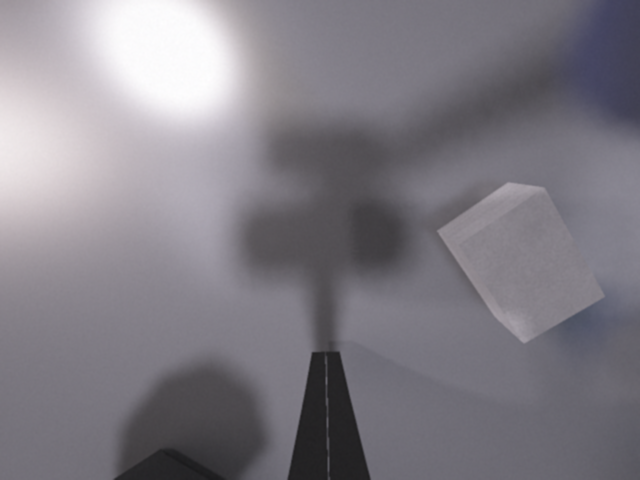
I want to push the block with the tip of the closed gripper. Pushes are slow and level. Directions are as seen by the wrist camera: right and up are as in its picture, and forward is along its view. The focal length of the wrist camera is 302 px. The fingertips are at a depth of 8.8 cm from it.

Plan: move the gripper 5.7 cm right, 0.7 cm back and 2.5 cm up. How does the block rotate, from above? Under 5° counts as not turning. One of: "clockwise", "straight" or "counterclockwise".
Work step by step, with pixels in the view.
The push goes from (326, 374) to (539, 294).
In the view, it goes mostly right.
The center of mass is at (515, 261). Projected to the push's height, it's at (519, 263).
The push's line passes below the center of mass.
Pushing right, below the center of mass, turns it counterclockwise.
Answer: counterclockwise
